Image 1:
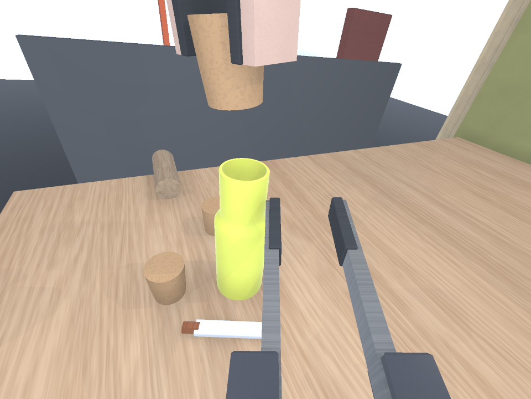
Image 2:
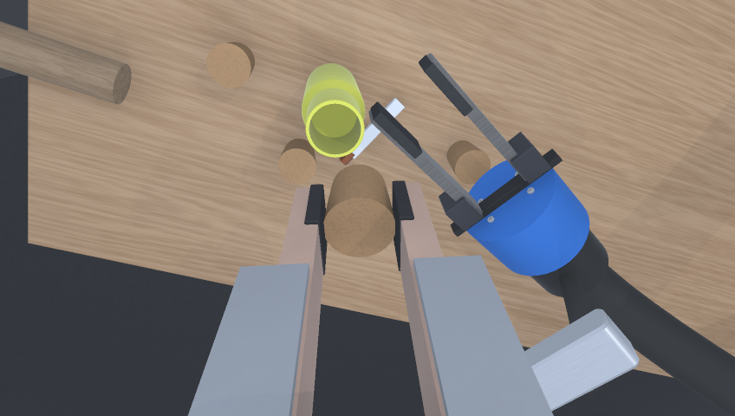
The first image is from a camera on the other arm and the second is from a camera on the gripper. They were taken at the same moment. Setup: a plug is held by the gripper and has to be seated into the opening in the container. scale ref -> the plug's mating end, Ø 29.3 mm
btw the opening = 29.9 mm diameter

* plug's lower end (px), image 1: [235, 102]
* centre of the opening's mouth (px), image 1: [244, 169]
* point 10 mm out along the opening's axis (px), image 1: [245, 155]
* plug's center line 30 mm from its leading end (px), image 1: [227, 26]
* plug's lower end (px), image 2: [358, 188]
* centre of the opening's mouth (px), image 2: [335, 129]
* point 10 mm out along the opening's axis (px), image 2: [335, 134]
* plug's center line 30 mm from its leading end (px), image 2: [359, 223]
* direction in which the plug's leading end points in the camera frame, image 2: [-0.03, -0.54, 0.84]
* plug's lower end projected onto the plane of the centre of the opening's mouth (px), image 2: [352, 156]
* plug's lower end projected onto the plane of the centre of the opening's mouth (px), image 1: [234, 183]
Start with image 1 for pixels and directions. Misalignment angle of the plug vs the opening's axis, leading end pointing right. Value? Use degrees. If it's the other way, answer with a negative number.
7
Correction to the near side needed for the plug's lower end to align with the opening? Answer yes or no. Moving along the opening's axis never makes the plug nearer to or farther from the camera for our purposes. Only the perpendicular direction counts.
no
